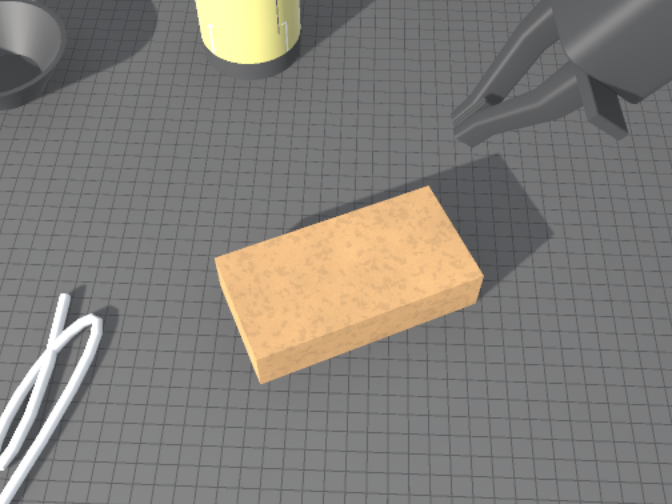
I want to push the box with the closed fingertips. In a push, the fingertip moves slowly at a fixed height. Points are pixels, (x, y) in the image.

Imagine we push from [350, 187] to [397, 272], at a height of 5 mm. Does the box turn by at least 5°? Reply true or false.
true
